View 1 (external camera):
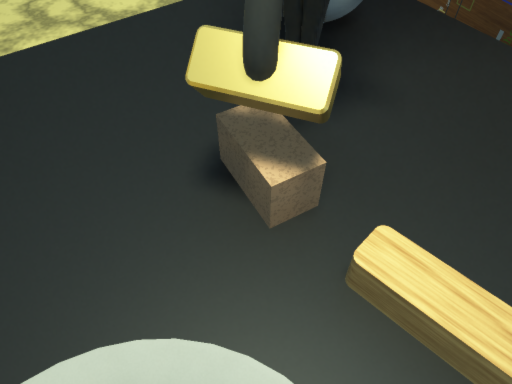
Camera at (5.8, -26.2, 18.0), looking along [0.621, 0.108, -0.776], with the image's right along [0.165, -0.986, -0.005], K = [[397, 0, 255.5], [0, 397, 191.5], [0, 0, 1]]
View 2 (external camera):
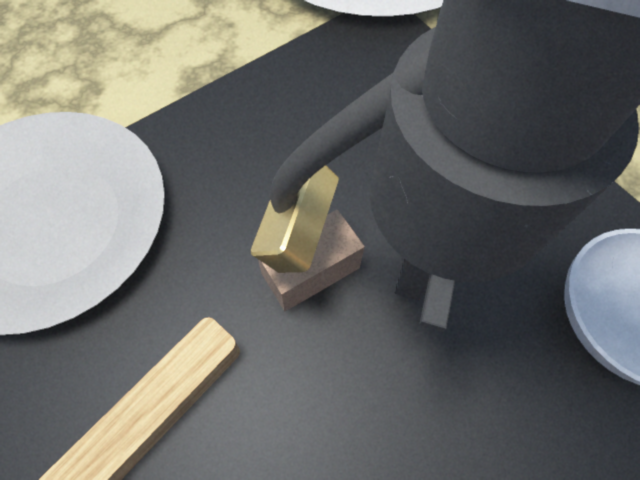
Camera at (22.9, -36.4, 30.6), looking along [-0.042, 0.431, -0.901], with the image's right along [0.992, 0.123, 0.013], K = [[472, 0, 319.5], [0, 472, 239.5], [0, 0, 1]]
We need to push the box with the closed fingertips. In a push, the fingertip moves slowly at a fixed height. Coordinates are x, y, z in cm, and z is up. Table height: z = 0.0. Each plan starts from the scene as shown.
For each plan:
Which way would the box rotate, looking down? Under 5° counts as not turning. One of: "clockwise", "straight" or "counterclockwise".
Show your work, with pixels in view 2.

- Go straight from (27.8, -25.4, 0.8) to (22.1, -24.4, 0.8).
Center of mass: (310, 261)
Path: (407, 293) to (324, 270)
The line of the push goes through the center of mass.
The fingertip meets that side 42° from head-on, so it slides along it, and the force ends up right of the center of mass.
That turns it counterclockwise.
Answer: counterclockwise

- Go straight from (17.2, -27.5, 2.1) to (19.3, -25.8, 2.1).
Center of mass: (310, 261)
Path: (241, 298) to (278, 277)
The line of the push goes through the center of mass.
That leaves almost no lever to turn it.
Answer: straight

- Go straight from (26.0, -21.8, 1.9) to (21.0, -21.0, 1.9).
Center of mass: (310, 261)
Path: (386, 235) to (315, 216)
Looking along the push, its line passes 3.2 cm right of the center of mass.
Pushing on the right turns it counterclockwise.
Answer: counterclockwise

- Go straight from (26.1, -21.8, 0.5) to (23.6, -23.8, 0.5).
Center of mass: (310, 261)
Path: (384, 243) to (346, 266)
Looking along the push, its line passes 1.1 cm left of the center of mass.
Pushing on the left turns it clockwise.
Answer: clockwise

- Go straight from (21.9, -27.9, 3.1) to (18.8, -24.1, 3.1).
Center of mass: (310, 261)
Path: (314, 308) to (274, 246)
Looking along the push, its line passes 1.7 cm left of the center of mass.
Pushing on the left turns it clockwise.
Answer: clockwise

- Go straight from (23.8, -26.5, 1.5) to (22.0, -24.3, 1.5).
Center of mass: (310, 261)
Path: (346, 298) to (324, 264)
Looking along the push, its line passes 0.7 cm right of the center of mass.
Pushing on the right turns it counterclockwise.
Answer: counterclockwise

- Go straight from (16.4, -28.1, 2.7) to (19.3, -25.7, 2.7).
Center of mass: (310, 261)
Path: (225, 302) to (279, 273)
The line of the push goes through the center of mass.
That leaves almost no lever to turn it.
Answer: straight
